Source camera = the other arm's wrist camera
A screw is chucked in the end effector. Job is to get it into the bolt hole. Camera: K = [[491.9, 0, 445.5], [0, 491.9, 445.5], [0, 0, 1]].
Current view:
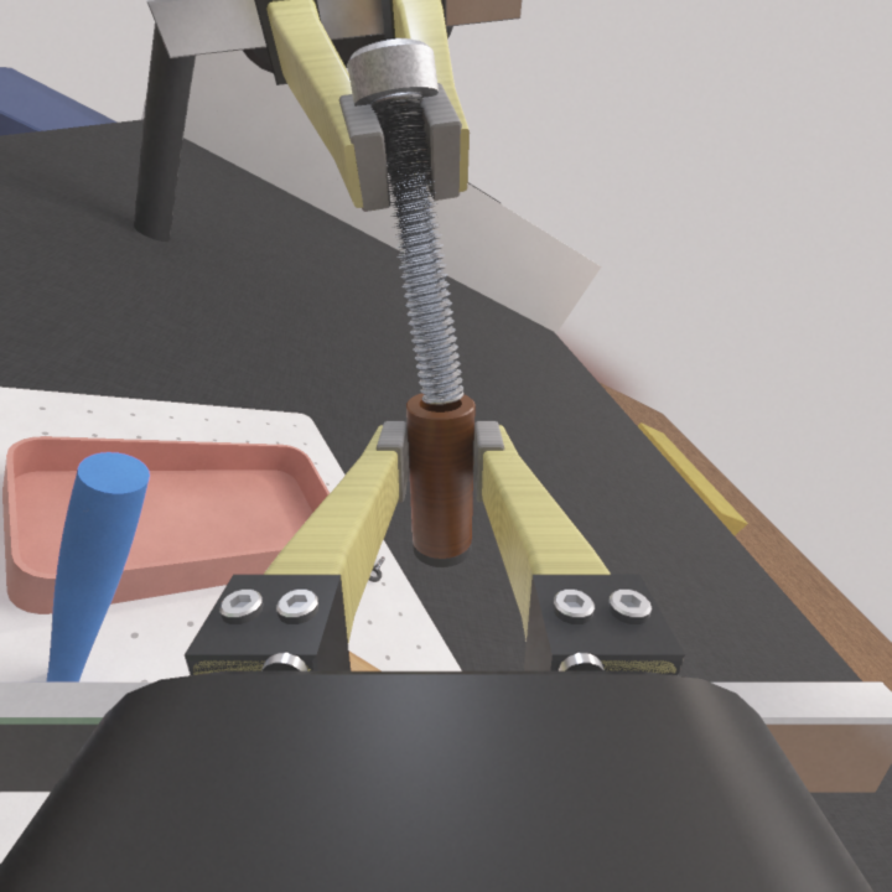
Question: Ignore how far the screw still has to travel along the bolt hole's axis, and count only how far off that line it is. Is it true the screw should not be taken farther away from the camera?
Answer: No
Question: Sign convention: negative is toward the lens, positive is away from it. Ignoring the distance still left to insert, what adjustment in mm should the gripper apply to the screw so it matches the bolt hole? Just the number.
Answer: 4.3
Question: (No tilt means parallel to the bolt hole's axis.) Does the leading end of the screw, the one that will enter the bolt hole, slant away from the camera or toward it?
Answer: toward
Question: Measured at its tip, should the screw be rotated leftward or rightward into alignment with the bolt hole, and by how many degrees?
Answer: Leftward, 8.0°
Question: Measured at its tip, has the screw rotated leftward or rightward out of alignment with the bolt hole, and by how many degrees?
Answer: Rightward, 8.0°
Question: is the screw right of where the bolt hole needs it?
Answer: yes
